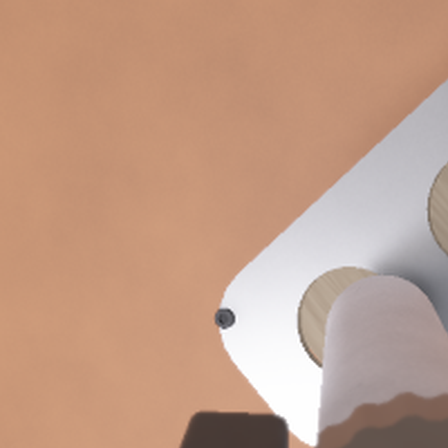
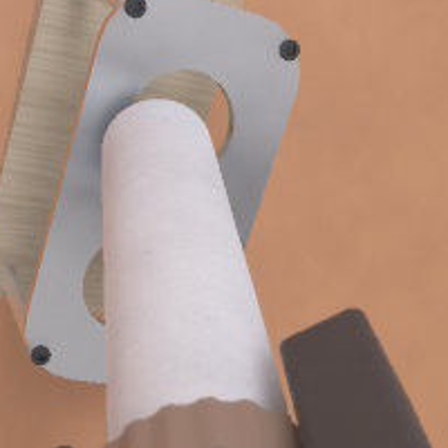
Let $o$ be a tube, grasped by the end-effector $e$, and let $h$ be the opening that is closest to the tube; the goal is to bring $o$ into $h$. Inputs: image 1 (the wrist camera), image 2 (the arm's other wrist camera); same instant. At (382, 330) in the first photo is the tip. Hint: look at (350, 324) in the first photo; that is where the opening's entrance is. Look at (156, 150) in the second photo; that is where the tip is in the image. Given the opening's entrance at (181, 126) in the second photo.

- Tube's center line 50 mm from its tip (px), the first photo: (393, 387)
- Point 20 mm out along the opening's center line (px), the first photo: (326, 339)
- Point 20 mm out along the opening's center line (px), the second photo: (211, 148)
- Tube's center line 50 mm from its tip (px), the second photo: (172, 258)
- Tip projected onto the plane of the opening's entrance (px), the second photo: (151, 145)
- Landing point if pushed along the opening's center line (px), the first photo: (386, 327)
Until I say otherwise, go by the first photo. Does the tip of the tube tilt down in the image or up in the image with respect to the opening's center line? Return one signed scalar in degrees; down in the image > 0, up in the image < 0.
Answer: -1.4
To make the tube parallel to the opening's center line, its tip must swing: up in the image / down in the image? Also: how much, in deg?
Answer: Down, 1.4°
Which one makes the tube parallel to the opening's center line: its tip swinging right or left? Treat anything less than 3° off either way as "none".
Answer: Right
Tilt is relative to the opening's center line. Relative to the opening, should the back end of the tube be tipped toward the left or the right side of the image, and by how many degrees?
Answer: Toward the left side, 15.0 degrees
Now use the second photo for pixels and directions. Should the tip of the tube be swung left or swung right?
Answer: It should be swung left.
